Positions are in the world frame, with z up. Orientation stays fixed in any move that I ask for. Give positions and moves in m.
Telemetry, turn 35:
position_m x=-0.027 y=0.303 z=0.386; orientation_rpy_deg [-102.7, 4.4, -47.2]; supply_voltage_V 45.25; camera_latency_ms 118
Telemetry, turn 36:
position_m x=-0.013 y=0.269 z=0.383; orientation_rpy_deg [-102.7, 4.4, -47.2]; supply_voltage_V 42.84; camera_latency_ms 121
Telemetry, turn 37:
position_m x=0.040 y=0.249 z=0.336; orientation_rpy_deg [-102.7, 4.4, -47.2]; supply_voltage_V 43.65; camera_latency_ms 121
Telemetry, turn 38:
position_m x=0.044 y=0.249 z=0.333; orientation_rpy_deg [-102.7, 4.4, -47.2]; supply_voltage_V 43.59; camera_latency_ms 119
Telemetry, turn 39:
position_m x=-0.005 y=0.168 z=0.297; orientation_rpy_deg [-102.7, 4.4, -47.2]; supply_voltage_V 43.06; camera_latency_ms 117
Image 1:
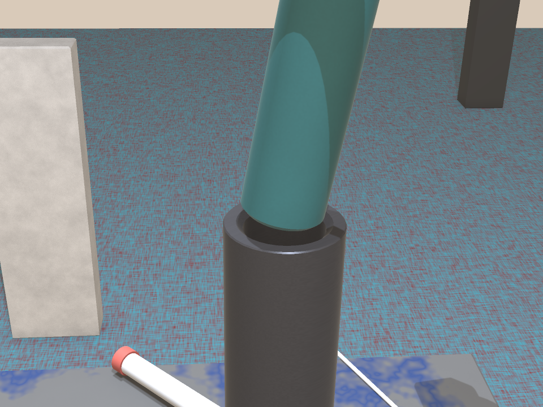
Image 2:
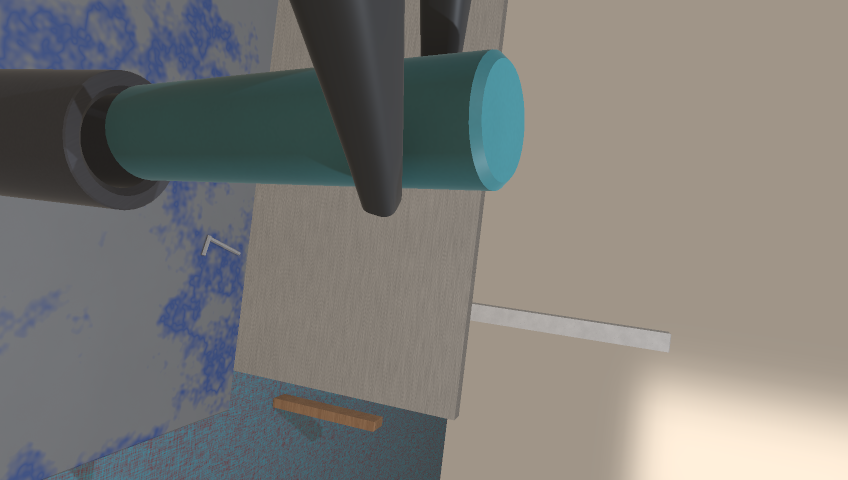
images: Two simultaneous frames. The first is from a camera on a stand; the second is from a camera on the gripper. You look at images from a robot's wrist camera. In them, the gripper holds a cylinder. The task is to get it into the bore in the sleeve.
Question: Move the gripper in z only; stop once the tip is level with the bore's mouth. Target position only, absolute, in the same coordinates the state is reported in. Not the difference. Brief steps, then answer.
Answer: Now at x=-0.005 y=0.168 z=0.297
Move by x=0.000 y=0.000 z=-0.005
x: -0.005 + 0.000 = -0.005
y: 0.168 + 0.000 = 0.168
z: 0.297 - 0.005 = 0.292
Final answer: x=-0.005 y=0.168 z=0.292
